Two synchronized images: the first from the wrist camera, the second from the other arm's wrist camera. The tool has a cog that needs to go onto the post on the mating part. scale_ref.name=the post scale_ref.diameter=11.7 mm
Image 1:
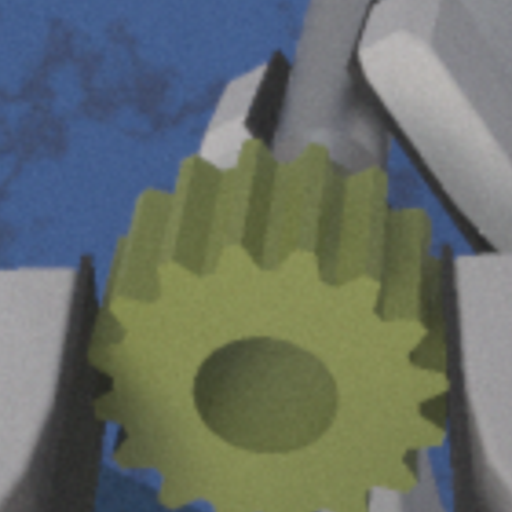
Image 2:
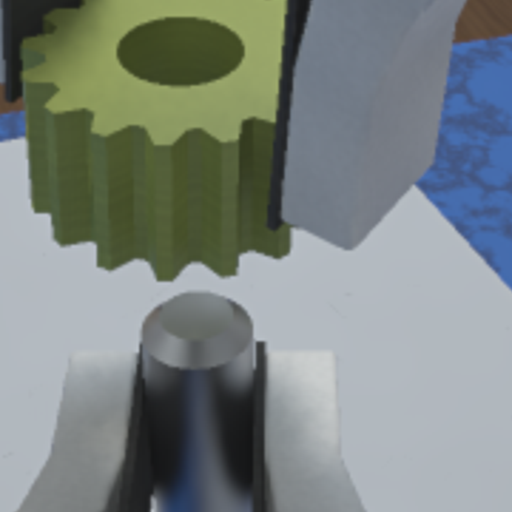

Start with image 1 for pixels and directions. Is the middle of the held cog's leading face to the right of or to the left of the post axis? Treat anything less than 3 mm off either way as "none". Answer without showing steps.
none
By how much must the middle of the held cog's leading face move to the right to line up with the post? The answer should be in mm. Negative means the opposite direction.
2
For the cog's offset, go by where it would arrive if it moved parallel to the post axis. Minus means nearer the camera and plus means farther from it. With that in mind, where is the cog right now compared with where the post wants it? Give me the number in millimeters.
-1 mm
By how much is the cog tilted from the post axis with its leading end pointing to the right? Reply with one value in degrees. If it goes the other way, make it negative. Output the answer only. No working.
-3
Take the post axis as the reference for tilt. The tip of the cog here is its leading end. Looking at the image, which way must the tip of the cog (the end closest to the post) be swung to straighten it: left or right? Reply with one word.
right
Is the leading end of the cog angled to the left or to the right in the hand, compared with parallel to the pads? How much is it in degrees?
Right, 4 deg
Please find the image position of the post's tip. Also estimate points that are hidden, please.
[321, 192]
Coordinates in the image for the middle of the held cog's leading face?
[281, 281]
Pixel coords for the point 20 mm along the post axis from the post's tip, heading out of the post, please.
[293, 323]
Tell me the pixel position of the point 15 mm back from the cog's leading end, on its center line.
[265, 393]
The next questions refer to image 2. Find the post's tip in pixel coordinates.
[196, 315]
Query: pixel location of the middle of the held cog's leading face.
[182, 179]
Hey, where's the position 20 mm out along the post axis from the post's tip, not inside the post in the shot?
[186, 154]
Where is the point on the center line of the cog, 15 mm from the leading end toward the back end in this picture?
[180, 53]
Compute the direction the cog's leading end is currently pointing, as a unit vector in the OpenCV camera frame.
[0.01, 0.86, 0.50]
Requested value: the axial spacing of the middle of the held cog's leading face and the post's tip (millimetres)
16 mm
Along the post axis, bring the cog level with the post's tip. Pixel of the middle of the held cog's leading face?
[189, 303]
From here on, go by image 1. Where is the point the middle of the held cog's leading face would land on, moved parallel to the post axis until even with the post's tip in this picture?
[304, 181]
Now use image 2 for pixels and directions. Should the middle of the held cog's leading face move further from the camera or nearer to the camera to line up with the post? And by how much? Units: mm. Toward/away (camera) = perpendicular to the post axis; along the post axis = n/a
Nearer, 2 mm
